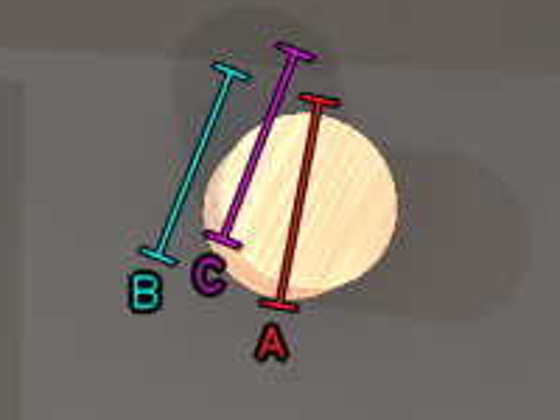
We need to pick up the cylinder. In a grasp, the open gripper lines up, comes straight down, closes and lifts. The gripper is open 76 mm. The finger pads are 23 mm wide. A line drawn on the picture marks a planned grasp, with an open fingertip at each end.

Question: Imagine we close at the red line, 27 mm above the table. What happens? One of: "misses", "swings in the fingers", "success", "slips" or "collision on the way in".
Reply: success
